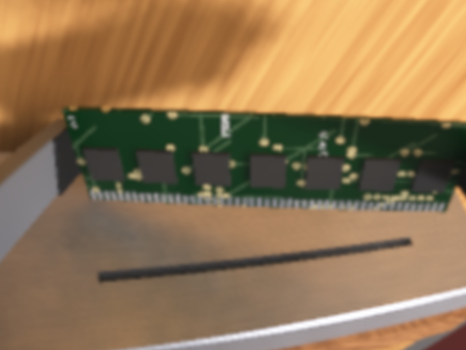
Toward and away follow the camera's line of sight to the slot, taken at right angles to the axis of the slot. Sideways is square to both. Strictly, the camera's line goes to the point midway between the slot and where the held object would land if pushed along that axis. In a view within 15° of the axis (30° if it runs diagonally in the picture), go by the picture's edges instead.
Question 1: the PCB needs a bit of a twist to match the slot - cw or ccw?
ccw
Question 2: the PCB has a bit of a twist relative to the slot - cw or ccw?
cw
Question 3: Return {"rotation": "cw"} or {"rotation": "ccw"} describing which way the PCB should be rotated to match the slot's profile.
{"rotation": "ccw"}
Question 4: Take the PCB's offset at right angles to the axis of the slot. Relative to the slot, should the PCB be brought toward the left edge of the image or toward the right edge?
It should be brought toward the right edge.
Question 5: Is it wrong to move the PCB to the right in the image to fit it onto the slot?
No
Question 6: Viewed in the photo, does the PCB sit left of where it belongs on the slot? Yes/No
Yes
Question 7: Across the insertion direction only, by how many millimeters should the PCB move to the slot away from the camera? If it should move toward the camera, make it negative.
-3.4 mm
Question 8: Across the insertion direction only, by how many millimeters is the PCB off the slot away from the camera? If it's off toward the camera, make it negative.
+3.4 mm
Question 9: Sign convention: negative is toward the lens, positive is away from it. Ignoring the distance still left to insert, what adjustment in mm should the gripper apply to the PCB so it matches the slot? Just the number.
-3.4
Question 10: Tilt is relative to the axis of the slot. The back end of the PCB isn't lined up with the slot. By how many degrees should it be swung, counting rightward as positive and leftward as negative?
+16°
